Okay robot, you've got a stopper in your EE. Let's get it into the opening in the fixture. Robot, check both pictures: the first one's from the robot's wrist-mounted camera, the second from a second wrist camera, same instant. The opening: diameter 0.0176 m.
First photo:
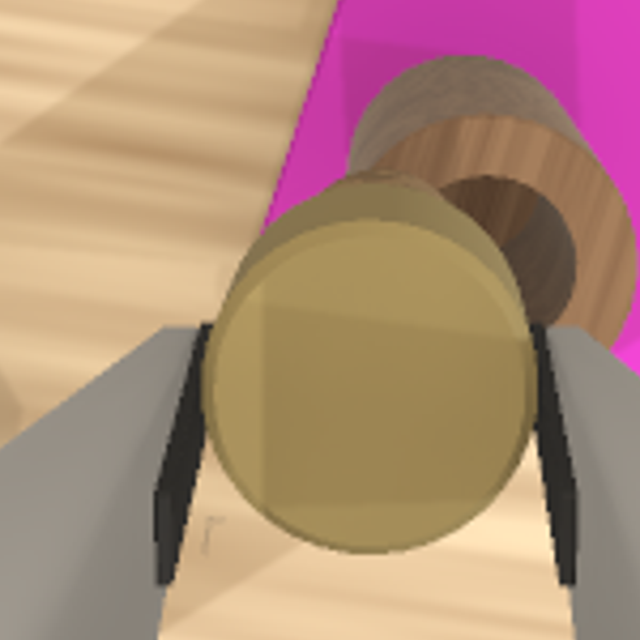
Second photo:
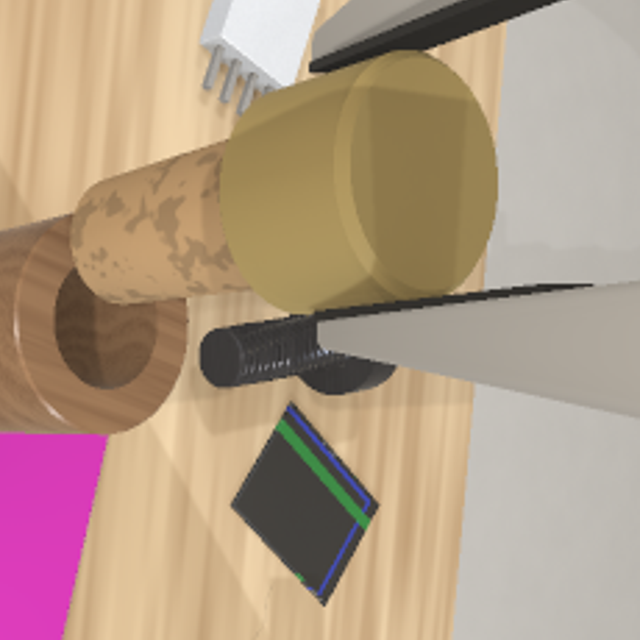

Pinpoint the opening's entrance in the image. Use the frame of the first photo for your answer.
(486, 265)

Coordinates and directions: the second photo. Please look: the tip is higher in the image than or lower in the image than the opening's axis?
higher

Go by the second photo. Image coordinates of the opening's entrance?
(107, 322)

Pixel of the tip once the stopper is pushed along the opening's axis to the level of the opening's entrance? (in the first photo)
(379, 250)

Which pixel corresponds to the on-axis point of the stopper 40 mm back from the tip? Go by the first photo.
(371, 374)

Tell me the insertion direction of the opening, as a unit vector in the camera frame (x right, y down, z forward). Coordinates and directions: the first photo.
[-0.01, -0.02, 1.00]

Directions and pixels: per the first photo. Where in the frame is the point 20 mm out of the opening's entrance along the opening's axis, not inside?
(499, 319)

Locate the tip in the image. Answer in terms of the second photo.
(120, 241)

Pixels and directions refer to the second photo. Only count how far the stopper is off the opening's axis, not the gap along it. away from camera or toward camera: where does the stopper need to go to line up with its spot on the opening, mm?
toward camera, 3 mm

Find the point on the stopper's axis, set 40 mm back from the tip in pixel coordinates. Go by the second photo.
(387, 183)

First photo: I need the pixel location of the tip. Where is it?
(379, 253)

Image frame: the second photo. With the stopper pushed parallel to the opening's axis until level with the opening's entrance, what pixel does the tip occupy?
(113, 242)

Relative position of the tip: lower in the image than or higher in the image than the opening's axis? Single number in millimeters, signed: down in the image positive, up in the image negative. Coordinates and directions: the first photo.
-2

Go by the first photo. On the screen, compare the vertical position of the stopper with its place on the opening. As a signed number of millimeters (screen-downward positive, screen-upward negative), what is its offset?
-2 mm
